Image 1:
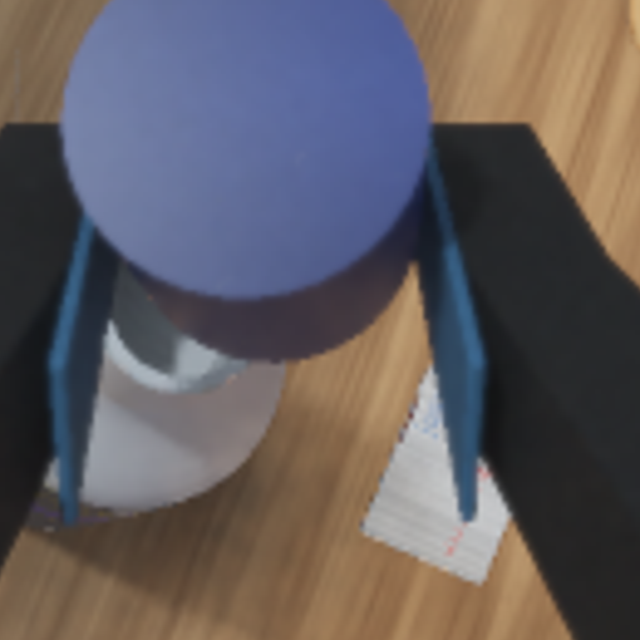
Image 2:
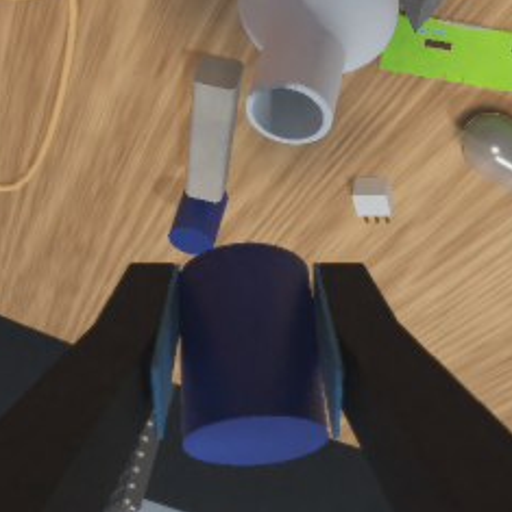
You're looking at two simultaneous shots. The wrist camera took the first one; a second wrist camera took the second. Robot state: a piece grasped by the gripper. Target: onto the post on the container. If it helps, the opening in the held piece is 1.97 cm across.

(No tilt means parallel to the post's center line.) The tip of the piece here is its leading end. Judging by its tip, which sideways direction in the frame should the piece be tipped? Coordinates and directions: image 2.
Right

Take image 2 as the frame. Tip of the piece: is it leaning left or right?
Left.
